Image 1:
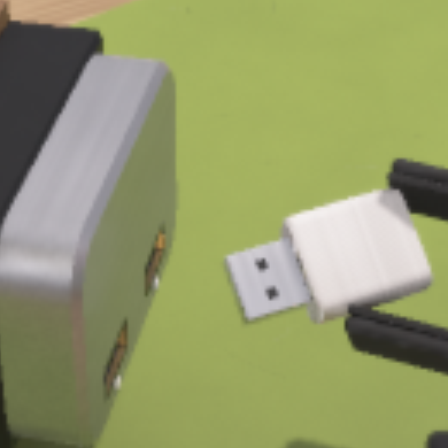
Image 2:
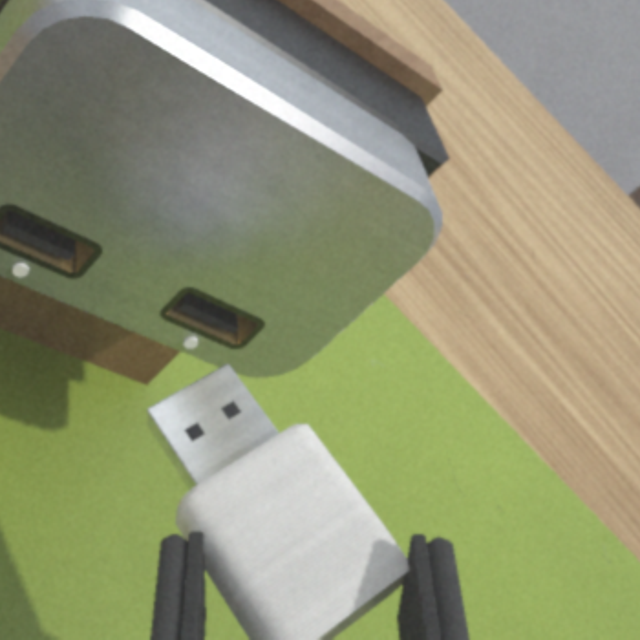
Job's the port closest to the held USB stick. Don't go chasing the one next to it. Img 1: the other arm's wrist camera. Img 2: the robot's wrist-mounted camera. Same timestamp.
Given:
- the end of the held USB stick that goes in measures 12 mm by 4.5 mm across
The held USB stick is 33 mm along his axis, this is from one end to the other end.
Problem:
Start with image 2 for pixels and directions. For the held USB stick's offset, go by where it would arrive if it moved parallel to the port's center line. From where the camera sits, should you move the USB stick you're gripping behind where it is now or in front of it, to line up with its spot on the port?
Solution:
Behind
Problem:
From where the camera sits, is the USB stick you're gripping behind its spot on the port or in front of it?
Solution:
In front
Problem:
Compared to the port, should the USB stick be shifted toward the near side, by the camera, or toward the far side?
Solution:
Toward the far side, 3.6 mm.
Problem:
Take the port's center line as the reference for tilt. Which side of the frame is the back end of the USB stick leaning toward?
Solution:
Right
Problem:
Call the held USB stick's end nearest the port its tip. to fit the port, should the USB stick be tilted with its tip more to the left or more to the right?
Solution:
right
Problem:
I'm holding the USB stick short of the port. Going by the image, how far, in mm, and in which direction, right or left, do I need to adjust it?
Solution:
4.5 mm, right
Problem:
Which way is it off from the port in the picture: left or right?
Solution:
Left
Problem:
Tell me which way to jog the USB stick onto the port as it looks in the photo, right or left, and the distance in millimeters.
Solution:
Right, 4.5 millimeters
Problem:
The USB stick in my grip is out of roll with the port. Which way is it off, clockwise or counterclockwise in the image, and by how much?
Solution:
Counterclockwise, by 38°.
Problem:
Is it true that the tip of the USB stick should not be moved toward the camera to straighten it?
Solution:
Yes
